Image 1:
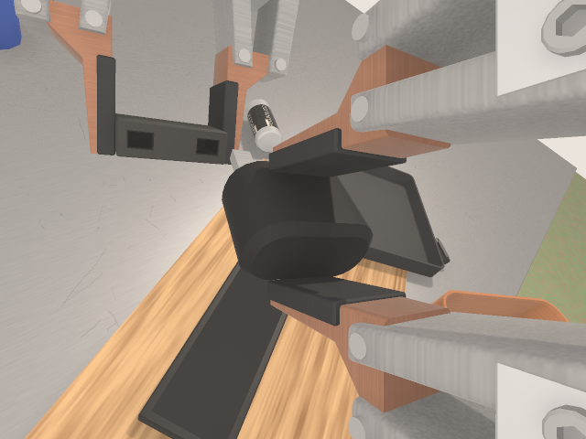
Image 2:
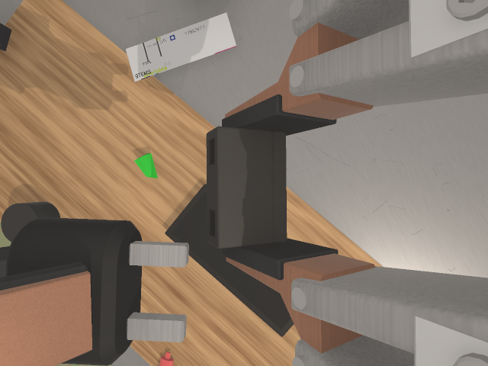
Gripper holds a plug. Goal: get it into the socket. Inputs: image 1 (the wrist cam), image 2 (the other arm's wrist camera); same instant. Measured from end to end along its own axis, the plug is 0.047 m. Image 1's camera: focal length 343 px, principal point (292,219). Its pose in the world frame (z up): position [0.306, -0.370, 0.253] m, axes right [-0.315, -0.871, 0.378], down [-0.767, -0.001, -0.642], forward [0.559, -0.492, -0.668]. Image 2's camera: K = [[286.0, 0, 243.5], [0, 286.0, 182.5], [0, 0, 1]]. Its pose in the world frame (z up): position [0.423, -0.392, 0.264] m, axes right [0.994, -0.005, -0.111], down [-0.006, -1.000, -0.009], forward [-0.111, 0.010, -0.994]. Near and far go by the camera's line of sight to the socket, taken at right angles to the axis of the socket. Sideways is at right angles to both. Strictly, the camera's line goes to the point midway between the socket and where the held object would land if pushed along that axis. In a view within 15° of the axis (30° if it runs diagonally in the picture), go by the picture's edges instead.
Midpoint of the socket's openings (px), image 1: (175,143)
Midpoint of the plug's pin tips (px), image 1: (268,158)
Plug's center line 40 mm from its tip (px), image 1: (304,239)
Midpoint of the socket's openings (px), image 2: (211,187)
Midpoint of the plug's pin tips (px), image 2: (186,291)
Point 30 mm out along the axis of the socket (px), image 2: (103,188)
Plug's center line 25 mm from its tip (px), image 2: (103,288)
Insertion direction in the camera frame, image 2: [0.91, 0.00, 0.41]
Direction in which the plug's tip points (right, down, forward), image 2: [1.00, 0.04, -0.02]
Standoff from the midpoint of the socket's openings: 7.8 mm
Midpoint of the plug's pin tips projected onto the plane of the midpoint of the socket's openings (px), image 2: (211,287)
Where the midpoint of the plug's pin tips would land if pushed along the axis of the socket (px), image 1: (259,154)
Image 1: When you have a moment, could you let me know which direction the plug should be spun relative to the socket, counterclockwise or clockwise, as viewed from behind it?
Counterclockwise
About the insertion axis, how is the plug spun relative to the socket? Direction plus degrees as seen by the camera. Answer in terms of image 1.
CW 1.7°
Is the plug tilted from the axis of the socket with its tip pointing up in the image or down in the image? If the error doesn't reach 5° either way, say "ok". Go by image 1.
Up
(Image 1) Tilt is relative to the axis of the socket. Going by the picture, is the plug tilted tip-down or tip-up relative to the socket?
tip-up
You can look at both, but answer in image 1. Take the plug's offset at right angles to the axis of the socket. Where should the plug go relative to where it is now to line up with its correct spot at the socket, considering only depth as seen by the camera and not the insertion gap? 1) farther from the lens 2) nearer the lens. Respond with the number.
2
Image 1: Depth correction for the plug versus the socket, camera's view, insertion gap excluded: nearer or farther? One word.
nearer
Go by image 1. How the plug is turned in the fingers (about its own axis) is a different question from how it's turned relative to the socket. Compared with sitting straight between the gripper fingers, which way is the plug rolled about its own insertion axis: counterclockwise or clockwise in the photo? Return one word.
clockwise
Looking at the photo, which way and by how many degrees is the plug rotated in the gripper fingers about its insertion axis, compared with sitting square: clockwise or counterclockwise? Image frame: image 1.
clockwise, 1.7°
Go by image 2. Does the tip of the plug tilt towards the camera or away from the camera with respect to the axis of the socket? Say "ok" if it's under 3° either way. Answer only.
Towards
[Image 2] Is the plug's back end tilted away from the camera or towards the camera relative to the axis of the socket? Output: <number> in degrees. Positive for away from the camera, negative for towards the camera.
24.9
